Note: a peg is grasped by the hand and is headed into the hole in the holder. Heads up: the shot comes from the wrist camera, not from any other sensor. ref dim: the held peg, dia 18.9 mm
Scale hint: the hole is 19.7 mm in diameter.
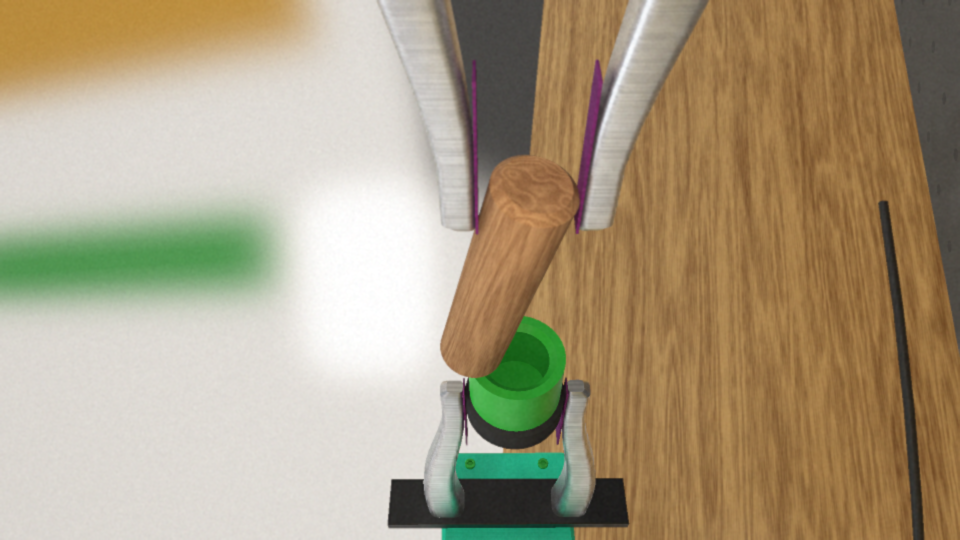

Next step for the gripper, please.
Swing the peg's back end 11° to the left and 5° further from the camera, pivoting on its tip. Shift the peg 13.8 mm to the right. Then guide it straight in.
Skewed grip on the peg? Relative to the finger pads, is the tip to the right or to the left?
left
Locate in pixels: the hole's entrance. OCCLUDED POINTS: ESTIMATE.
x=517, y=355
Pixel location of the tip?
x=470, y=350
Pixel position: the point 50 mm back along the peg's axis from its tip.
x=507, y=258
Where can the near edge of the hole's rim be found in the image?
x=517, y=385
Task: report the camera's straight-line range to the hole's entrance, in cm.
19.9 cm
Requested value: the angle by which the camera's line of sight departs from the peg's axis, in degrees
28°
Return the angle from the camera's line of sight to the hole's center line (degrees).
31°
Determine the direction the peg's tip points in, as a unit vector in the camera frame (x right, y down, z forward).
[-0.19, 0.53, 0.83]
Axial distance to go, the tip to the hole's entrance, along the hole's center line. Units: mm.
1.8 mm
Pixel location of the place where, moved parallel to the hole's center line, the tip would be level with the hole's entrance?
x=470, y=354
